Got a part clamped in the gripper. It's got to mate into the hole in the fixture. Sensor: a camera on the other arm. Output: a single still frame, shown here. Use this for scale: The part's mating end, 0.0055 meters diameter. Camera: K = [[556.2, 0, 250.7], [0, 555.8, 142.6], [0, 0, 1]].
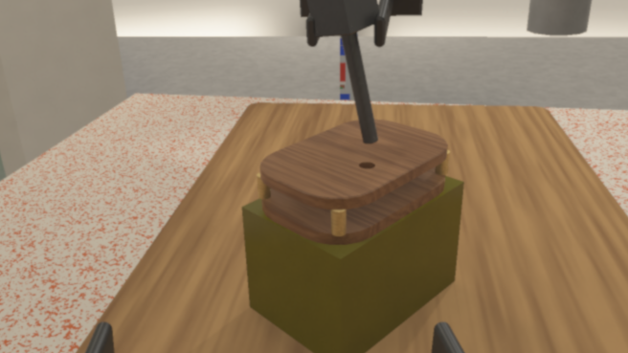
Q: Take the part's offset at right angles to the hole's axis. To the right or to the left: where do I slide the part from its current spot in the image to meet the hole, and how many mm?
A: To the left, 1 mm

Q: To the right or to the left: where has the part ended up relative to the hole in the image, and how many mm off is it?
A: To the right, 1 mm

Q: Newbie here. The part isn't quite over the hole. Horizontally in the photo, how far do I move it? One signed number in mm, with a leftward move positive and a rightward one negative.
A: +1 mm

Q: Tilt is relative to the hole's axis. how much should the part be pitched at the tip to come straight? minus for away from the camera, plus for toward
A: -2°

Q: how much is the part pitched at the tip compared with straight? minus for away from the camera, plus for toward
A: +2°

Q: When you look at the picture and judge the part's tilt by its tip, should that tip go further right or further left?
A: The tip should go further left.

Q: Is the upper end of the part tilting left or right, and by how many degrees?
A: Left, 12 degrees
